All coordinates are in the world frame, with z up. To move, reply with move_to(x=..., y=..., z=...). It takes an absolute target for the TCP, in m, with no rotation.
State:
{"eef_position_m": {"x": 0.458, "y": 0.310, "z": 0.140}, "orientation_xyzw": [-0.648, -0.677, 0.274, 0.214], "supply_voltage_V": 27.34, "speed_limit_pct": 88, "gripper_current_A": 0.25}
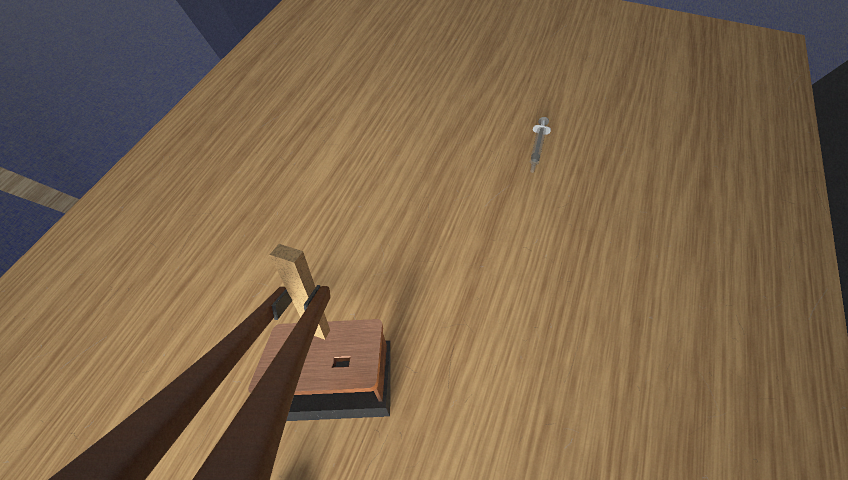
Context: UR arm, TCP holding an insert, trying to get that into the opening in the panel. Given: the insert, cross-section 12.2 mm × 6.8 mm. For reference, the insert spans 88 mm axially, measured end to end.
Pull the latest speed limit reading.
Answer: 88%

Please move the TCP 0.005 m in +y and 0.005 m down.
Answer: move_to(x=0.458, y=0.315, z=0.135)
